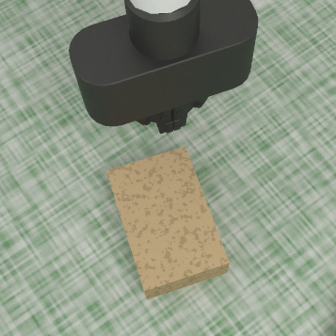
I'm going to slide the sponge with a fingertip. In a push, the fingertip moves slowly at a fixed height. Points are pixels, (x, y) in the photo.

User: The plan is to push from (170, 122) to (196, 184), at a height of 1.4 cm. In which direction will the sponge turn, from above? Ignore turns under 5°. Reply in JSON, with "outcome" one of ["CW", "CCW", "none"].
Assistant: {"outcome": "CW"}
